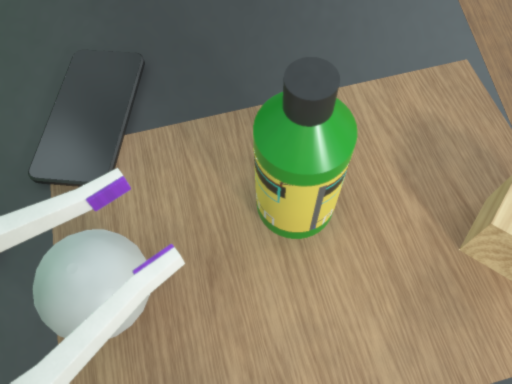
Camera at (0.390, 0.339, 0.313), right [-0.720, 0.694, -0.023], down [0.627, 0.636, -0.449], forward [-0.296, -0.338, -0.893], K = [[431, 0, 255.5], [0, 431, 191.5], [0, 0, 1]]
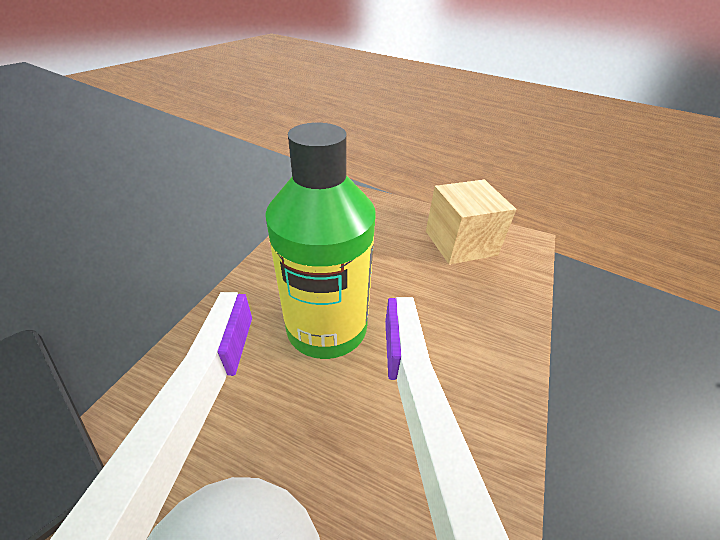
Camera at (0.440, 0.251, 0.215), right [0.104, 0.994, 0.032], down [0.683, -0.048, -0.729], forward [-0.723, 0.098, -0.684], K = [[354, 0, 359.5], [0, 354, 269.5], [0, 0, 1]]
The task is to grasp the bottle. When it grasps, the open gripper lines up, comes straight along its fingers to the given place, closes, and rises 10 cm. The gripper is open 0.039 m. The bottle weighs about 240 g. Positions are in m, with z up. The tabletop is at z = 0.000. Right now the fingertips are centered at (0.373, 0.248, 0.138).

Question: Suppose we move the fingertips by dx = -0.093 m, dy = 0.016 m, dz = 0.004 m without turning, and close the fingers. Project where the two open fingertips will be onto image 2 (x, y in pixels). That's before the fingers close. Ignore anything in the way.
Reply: (307, 149) and (389, 151)

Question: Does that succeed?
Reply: No

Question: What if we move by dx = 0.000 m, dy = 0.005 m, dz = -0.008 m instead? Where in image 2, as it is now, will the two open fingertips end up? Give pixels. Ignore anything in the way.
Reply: (270, 322) and (399, 326)

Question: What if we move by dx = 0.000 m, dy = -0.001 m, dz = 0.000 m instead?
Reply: (247, 305) and (384, 309)

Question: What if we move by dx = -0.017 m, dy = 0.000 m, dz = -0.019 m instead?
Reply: (264, 305) and (374, 308)

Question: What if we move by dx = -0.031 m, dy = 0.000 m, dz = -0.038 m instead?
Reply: (274, 309) and (367, 312)

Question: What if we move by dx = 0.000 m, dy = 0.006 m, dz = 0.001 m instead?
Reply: (269, 302) and (406, 306)

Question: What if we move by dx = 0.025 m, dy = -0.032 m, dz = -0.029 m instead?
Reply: (137, 448) and (278, 451)

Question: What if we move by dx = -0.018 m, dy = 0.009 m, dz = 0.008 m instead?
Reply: (280, 242) and (407, 246)

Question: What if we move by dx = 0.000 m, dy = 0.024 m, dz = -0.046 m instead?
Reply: (336, 381) and (439, 383)
